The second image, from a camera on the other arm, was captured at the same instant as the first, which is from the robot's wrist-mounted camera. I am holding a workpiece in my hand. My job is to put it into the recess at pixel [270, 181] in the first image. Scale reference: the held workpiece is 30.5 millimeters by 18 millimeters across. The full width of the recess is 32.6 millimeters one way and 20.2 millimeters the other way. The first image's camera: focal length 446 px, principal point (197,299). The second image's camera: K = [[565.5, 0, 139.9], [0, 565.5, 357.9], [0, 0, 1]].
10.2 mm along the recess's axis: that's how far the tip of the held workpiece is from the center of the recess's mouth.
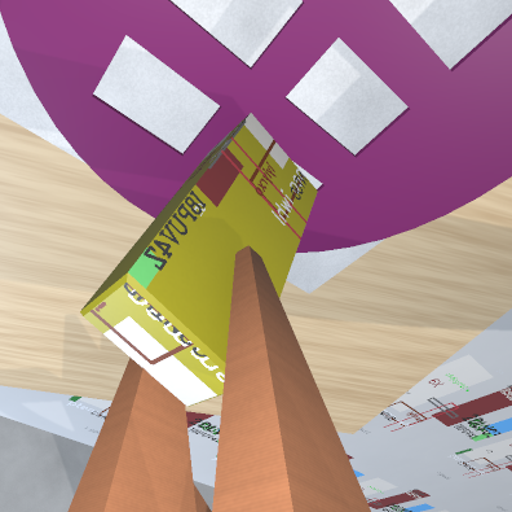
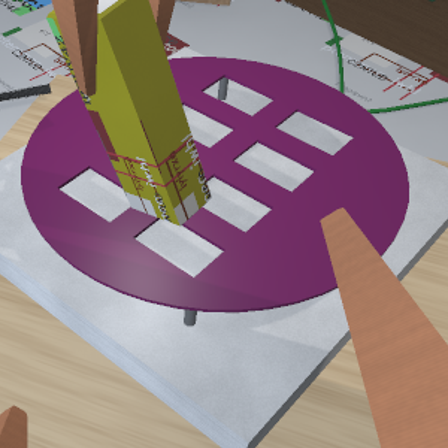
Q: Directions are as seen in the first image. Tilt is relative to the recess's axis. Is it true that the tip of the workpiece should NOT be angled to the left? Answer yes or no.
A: no

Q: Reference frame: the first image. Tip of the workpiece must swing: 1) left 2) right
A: 1
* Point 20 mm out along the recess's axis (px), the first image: (277,218)
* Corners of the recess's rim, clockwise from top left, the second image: (132,237), (165,212), (225,249), (193,277)
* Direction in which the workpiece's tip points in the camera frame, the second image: [0.35, 0.62, 0.71]
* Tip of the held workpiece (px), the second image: (170,204)
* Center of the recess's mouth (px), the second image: (178,243)
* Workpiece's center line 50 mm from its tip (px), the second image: (125,86)
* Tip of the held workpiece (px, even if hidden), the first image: (263,169)
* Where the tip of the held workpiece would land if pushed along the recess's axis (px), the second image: (170,223)

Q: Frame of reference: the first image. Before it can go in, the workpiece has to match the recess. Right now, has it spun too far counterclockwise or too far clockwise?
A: clockwise

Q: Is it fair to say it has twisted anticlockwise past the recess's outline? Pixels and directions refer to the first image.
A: No
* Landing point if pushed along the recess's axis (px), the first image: (260,151)

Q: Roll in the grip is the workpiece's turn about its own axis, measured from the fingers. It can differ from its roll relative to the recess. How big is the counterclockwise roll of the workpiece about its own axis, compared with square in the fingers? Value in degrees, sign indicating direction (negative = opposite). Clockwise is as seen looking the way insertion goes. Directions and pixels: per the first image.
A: 6

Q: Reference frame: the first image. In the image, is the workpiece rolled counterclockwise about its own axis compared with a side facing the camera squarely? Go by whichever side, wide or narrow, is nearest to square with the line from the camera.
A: No

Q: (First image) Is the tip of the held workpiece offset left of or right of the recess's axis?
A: Left
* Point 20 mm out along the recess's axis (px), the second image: (181,205)

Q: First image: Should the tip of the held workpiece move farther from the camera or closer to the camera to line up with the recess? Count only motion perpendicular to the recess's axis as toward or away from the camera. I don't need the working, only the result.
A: Farther

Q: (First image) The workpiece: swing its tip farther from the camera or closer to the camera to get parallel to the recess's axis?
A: Closer

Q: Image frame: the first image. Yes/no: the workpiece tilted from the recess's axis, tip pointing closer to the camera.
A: No
